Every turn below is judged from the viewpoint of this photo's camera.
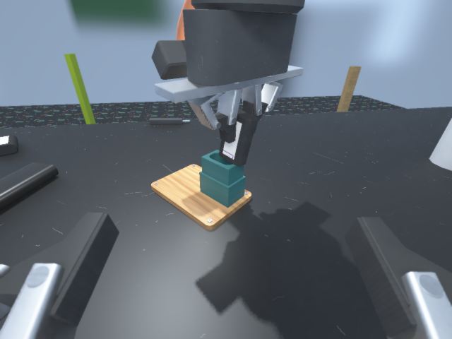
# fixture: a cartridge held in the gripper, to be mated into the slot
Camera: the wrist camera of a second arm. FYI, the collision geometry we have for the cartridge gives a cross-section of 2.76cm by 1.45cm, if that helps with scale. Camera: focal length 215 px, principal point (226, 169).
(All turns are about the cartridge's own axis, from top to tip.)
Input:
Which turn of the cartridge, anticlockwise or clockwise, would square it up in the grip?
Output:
Clockwise
